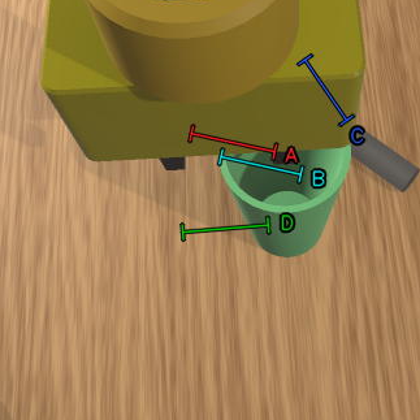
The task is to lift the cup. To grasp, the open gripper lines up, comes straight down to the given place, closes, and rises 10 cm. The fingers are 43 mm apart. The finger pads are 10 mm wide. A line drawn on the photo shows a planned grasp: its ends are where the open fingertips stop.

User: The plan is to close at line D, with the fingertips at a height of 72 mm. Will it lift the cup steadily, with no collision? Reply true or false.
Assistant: false
